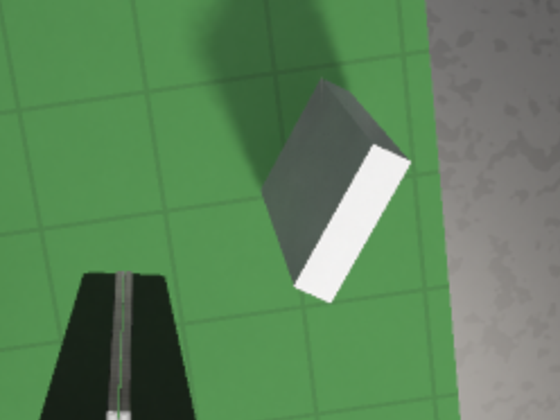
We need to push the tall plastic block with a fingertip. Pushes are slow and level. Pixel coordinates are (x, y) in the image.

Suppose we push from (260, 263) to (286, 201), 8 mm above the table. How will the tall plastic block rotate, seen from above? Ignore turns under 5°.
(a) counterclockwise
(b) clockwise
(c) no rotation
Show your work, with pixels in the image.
In the image, it goes mostly up.
The center of mass is at (325, 178). Projected to the push's height, it's at (309, 149).
The push's line passes through the center of mass.
Pushing up, through the center of mass, slides it with almost no turn.
Answer: c
